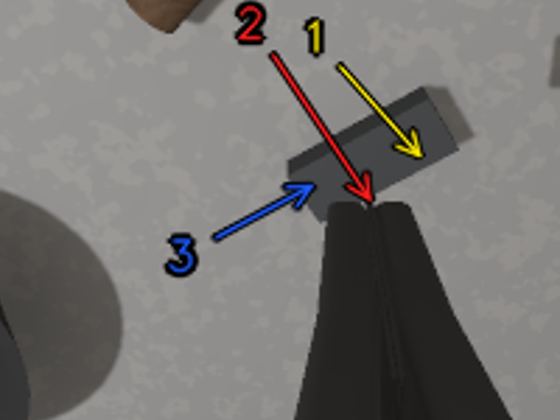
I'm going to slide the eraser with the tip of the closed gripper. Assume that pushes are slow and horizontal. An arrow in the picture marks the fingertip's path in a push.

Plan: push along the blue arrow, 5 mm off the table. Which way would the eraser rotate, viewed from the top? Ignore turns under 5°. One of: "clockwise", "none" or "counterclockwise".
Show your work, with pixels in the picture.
The push goes from [215, 237] to [311, 186].
In the picture, it goes mostly right.
The center of mass is at [370, 155].
The push's line passes through the center of mass.
Pushing right, through the center of mass, slides it with almost no turn.
Answer: none
